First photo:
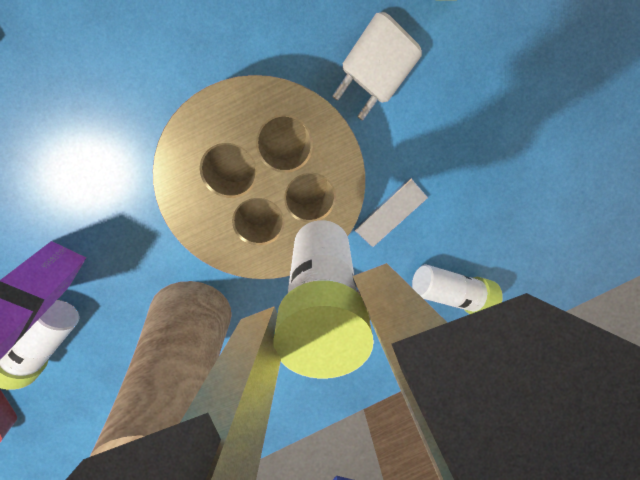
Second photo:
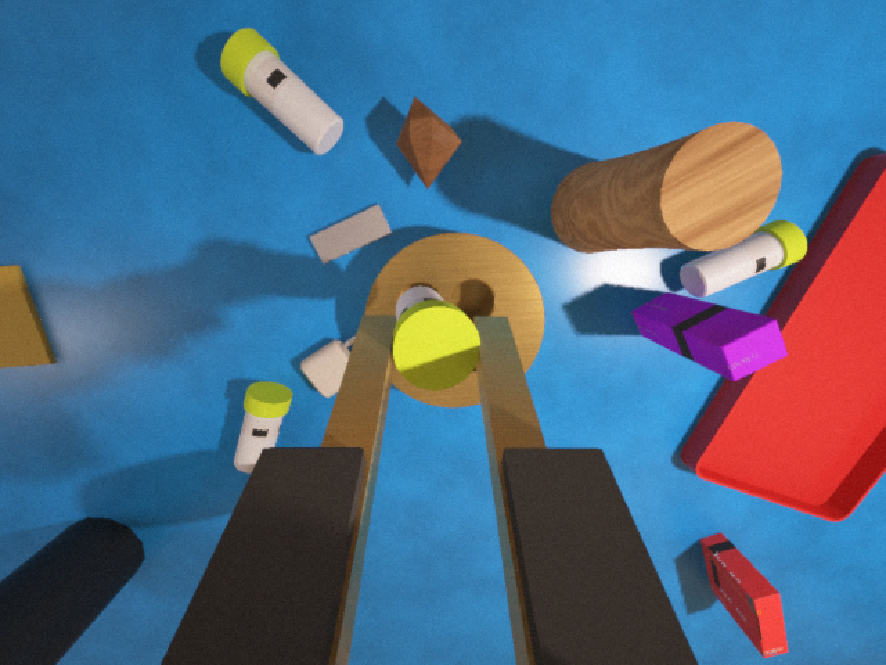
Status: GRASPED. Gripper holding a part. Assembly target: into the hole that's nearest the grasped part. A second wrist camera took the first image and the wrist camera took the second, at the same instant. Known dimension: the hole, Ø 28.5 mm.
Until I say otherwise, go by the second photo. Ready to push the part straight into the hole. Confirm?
Not yet. Tilt the part's rear end 7.9 degrees left, pivoting on its tip. Move the part 2.2 mm left and 5.9 mm down in the image. Then push it straight in.
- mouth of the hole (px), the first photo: (310, 198)
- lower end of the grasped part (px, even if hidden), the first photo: (321, 243)
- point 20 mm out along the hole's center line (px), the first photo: (314, 210)
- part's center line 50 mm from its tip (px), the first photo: (322, 316)
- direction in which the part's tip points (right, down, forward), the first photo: [0.00, -0.48, 0.88]
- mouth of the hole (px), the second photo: (420, 304)
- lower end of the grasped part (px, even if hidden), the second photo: (420, 310)
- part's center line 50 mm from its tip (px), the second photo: (432, 339)
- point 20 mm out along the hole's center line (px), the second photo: (418, 311)
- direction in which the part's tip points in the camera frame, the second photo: [-0.16, -0.27, 0.95]
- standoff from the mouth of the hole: 46.4 mm
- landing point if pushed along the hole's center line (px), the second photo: (423, 295)
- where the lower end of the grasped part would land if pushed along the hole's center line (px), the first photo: (310, 208)
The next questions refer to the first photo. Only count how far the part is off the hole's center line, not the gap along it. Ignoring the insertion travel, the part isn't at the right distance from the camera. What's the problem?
It's too far from the camera.
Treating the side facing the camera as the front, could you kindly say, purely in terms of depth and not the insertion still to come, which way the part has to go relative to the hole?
Toward the front
